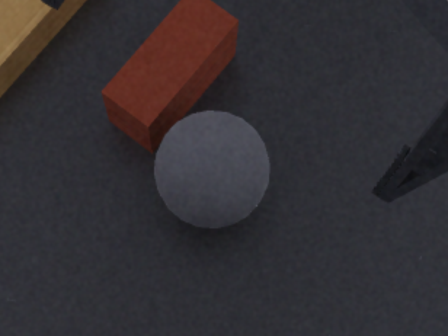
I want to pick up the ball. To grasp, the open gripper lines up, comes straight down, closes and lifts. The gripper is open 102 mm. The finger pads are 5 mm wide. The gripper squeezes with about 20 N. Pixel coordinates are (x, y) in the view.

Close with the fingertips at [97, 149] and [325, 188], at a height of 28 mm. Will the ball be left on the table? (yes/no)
no
